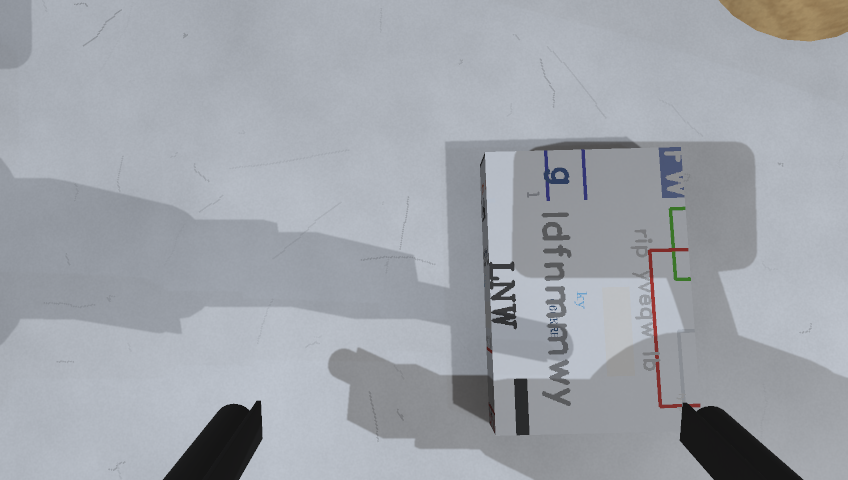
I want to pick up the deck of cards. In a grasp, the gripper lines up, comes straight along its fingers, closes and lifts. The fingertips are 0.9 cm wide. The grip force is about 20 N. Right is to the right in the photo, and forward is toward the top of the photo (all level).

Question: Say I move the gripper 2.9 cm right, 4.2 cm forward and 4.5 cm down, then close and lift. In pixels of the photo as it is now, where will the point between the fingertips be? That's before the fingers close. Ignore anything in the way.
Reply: (550, 251)

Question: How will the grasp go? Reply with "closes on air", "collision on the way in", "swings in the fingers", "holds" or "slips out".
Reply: holds
